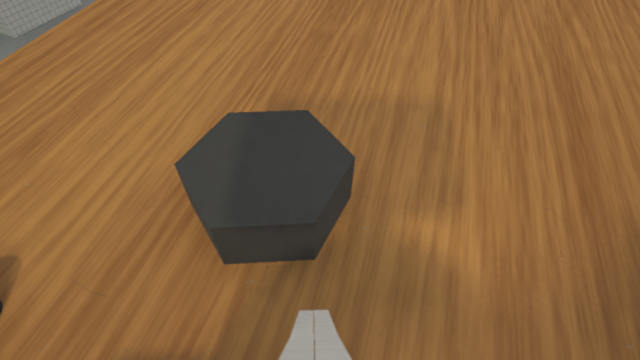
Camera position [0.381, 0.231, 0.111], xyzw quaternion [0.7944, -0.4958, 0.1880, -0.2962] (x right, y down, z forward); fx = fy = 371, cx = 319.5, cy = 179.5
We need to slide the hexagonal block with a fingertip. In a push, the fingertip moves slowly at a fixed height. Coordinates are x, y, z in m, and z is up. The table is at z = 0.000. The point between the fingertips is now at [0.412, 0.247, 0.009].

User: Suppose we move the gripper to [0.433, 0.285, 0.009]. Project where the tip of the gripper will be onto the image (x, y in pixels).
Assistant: [239, 221]

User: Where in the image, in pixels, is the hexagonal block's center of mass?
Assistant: [268, 181]

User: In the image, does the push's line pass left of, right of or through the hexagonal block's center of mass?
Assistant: Left of it

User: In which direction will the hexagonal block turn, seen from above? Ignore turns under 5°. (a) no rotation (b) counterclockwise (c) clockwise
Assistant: c

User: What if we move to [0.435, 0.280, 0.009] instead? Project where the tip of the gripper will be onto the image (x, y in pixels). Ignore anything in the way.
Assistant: [257, 223]

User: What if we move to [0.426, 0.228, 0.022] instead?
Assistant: [406, 294]
